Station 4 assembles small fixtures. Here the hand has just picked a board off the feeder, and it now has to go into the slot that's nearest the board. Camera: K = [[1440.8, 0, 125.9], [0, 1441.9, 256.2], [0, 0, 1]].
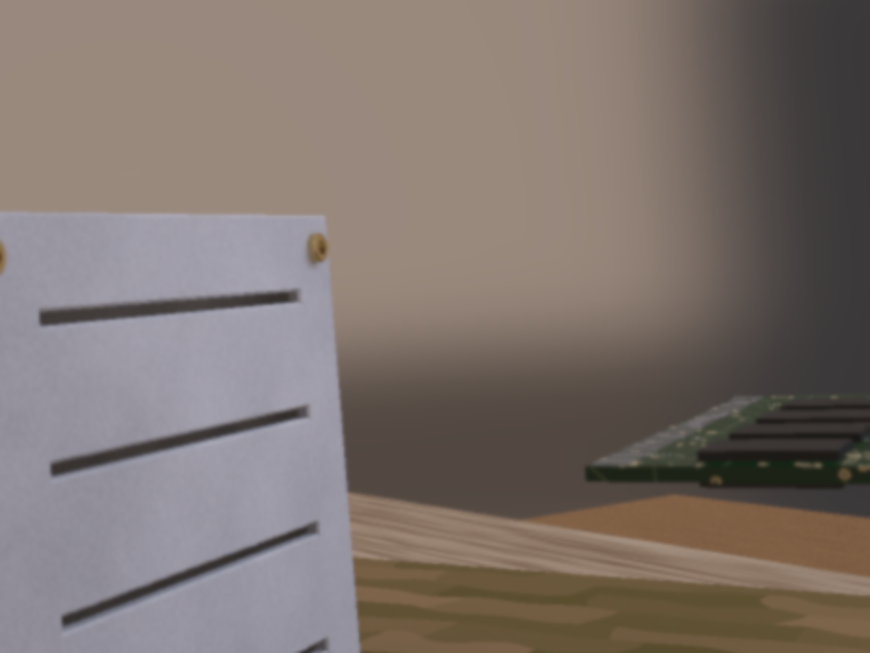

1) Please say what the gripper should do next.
It's lined up and straight, so slide it straight in.
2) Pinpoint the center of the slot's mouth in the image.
[198, 437]
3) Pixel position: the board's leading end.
[672, 432]
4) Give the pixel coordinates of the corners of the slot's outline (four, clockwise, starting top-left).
[57, 462], [305, 407], [306, 418], [58, 478]
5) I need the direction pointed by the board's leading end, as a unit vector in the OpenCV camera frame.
[-0.82, 0.08, 0.56]
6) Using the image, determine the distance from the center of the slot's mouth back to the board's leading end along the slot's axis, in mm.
66 mm
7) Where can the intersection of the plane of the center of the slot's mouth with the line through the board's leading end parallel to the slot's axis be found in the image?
[198, 437]
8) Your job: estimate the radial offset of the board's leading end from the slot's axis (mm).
0 mm
